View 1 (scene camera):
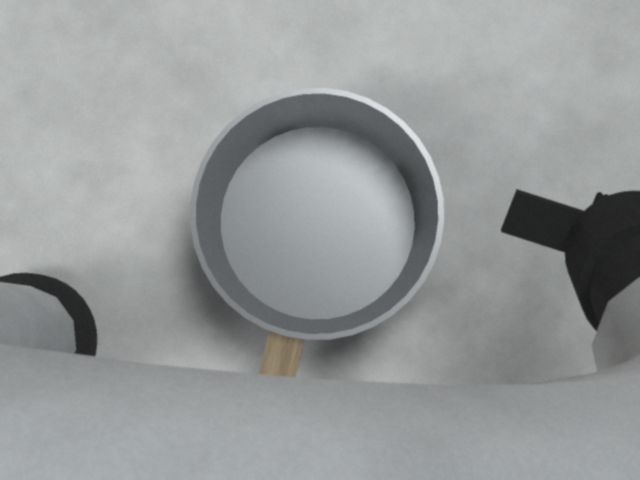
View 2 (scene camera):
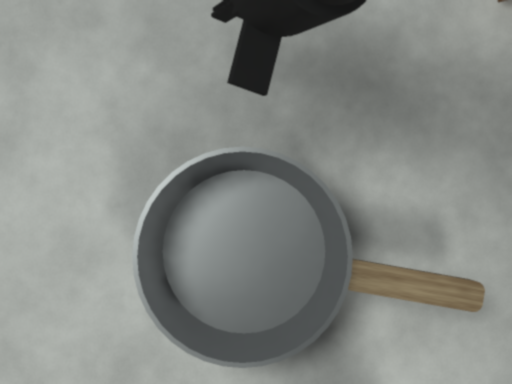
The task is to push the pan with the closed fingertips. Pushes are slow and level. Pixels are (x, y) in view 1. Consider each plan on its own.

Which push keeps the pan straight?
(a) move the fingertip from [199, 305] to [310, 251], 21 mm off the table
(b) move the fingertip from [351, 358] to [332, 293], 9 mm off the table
(b)
